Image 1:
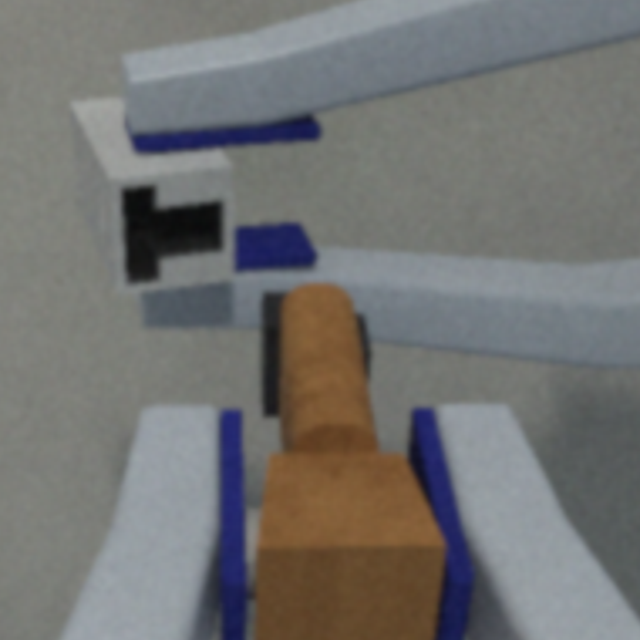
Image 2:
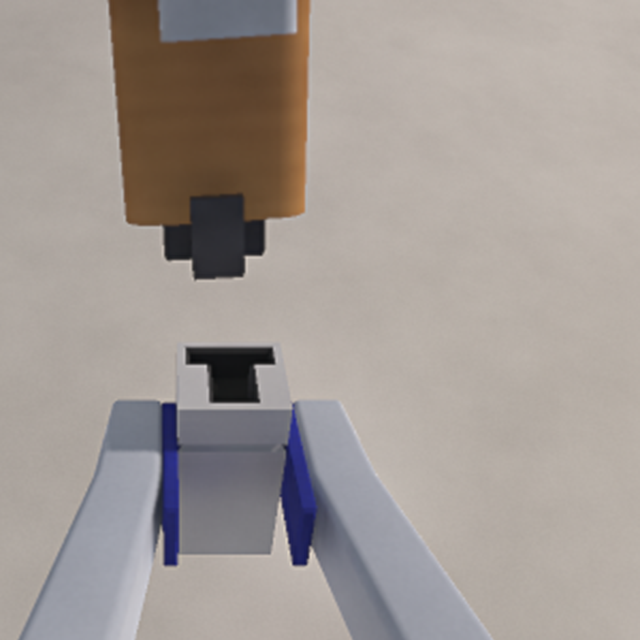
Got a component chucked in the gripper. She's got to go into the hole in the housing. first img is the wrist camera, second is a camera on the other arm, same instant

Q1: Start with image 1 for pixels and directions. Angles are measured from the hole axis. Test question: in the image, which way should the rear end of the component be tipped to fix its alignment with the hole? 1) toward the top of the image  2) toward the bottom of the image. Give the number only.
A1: 1
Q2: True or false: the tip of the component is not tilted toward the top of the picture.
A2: False
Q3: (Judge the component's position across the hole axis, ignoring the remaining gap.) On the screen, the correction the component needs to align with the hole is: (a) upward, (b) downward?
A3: (a) upward
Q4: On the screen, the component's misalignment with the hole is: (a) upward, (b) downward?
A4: (b) downward
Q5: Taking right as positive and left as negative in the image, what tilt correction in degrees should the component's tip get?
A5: -15°
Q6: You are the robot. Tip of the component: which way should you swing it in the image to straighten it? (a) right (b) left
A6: b
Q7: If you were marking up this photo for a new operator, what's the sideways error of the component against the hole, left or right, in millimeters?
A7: Right, 11.3 mm
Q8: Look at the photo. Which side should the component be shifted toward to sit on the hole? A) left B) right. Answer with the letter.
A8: A
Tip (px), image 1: (311, 333)
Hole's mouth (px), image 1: (174, 231)
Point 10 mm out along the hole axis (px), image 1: (191, 261)
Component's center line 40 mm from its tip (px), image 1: (337, 551)
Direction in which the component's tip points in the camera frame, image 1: [0.00, -0.60, 0.80]
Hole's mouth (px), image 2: (231, 373)
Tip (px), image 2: (216, 264)
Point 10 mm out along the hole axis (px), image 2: (236, 319)
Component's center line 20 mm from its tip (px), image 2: (211, 83)
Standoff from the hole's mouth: 25.5 mm
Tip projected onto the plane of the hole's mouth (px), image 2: (207, 422)
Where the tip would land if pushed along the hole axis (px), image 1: (254, 250)
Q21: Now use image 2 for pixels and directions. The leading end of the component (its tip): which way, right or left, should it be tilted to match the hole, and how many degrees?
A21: Left, 5°
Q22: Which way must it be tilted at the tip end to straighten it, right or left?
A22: left
